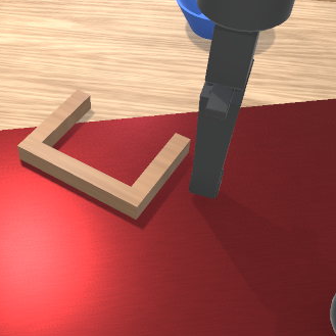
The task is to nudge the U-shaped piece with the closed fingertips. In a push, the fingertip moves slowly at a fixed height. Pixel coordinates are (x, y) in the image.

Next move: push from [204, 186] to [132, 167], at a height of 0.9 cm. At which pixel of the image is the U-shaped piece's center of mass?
[96, 158]

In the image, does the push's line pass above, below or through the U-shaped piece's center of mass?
Through it

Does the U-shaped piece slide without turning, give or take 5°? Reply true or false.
true
